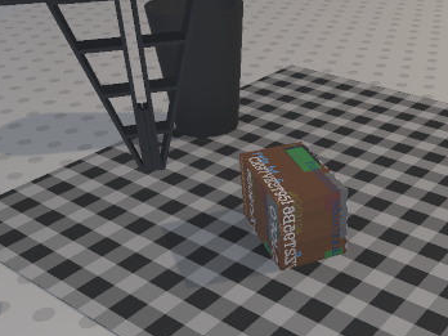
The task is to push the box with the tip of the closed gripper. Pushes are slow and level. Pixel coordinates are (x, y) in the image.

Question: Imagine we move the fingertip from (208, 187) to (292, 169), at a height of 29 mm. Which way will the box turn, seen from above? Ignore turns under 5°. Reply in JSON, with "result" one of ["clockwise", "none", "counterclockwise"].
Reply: {"result": "clockwise"}
